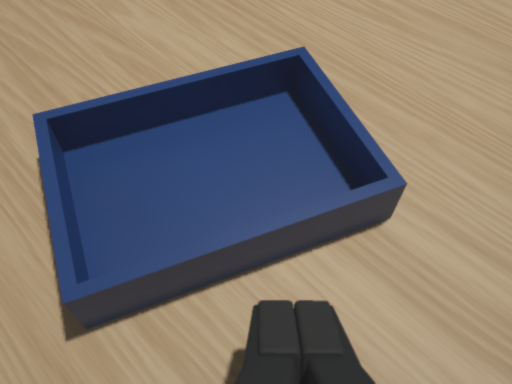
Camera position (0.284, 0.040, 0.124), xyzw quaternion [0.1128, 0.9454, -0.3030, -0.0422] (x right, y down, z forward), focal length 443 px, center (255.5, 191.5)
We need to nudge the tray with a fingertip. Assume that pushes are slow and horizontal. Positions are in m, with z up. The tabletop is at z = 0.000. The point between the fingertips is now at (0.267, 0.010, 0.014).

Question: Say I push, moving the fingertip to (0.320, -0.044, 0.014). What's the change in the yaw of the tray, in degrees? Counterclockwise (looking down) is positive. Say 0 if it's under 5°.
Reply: -33

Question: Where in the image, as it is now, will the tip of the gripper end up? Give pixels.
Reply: (68, 207)

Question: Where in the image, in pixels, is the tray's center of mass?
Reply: (212, 172)

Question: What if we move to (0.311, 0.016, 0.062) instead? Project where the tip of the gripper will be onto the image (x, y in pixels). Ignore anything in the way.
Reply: (13, 360)

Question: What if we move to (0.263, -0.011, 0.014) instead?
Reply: (282, 267)
